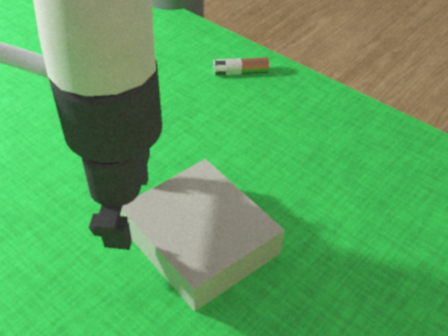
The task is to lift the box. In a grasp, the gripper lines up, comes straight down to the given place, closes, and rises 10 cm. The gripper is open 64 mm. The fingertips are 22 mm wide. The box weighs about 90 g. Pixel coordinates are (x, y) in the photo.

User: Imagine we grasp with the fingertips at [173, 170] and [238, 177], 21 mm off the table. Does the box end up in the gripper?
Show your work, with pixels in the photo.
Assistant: Way in: clear.
The fingers overlap it by 13 mm from their tips.
They meet a corner or a slope.
That's too steep for friction to hold.
Answer: No.
